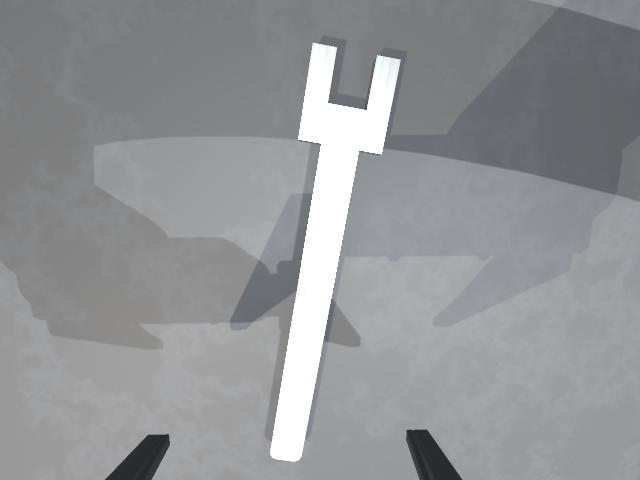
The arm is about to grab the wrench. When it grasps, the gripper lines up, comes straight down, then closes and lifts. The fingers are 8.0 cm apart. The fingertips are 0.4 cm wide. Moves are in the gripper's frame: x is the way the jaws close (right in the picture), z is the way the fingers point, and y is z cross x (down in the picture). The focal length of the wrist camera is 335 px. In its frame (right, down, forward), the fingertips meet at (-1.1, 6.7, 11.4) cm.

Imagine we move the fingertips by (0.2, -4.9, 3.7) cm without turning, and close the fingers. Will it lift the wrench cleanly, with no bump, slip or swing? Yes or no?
Yes

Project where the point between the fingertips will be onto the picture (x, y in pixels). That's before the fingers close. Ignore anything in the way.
(297, 266)

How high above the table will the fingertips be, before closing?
0.5 cm

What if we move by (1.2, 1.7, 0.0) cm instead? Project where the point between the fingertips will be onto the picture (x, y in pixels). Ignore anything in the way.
(324, 477)

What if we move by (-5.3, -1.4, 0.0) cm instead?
(126, 403)

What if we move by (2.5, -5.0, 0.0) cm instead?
(366, 296)

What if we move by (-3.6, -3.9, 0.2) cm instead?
(172, 331)
